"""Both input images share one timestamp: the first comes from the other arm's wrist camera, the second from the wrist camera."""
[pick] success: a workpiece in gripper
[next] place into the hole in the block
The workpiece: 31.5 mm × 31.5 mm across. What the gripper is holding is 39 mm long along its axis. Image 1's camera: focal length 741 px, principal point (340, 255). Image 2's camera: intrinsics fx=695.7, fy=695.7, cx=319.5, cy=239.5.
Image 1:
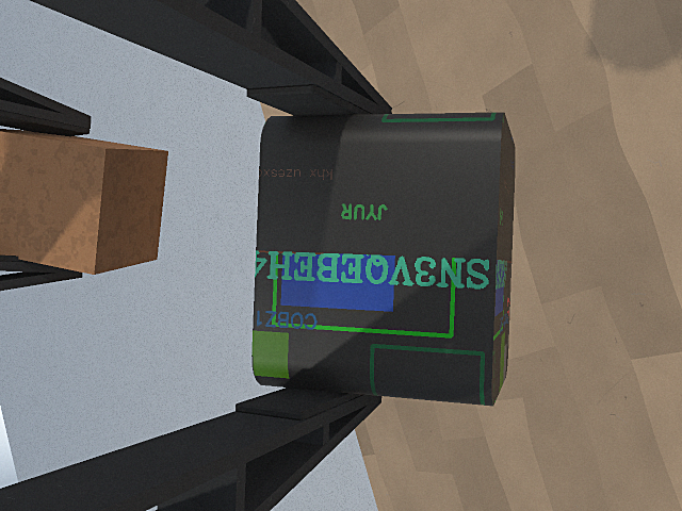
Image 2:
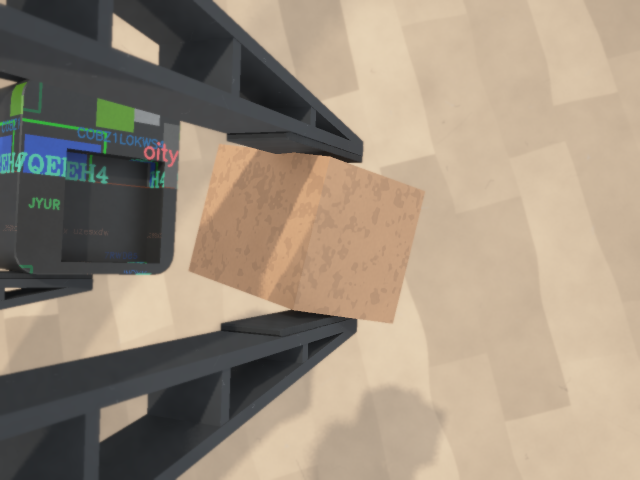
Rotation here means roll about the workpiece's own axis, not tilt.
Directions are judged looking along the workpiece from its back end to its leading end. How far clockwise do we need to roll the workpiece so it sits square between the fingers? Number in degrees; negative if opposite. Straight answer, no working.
-9
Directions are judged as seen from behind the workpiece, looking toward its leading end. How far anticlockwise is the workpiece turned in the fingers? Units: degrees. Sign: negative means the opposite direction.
-9
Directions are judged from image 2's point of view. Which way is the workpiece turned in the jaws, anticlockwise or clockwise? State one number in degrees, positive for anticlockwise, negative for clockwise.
-9
